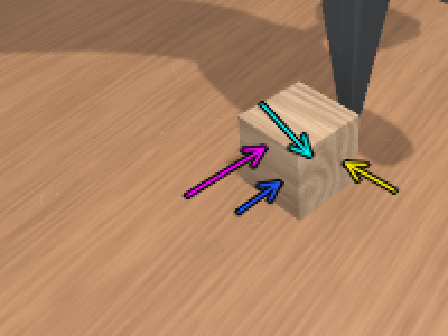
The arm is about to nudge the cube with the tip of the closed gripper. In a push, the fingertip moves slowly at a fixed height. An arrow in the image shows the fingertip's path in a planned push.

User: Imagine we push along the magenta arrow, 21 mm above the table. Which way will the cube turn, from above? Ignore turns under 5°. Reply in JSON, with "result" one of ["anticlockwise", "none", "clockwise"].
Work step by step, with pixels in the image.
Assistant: The push goes from (187, 195) to (263, 148).
In the image, it goes mostly right.
The center of mass is at (299, 148).
The push's line passes above the center of mass.
Pushing right, above the center of mass, turns it clockwise.
Answer: {"result": "clockwise"}
